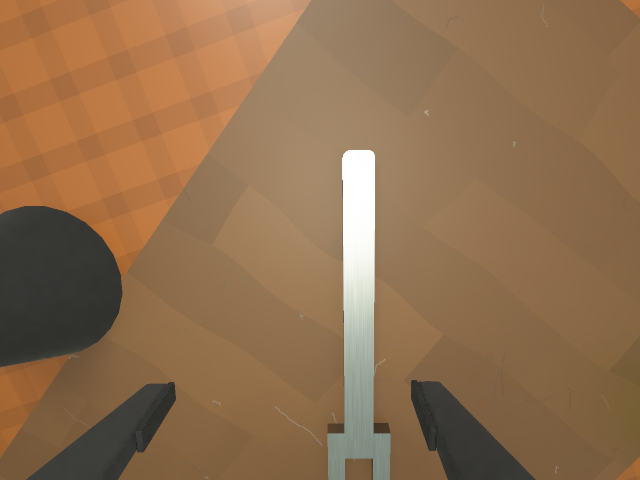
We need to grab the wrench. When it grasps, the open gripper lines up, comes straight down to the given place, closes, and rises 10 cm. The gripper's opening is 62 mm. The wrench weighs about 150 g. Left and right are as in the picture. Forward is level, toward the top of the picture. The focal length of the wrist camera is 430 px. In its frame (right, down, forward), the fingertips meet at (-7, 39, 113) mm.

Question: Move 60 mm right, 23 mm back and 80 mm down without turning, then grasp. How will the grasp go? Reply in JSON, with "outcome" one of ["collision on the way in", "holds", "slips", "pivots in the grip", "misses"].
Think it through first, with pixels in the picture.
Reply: Open fingertips: (370, 342) and (508, 341)
Their height above the table: 4 mm
Way in: a finger hits the wrench at (370, 350).
Answer: {"outcome": "collision on the way in"}
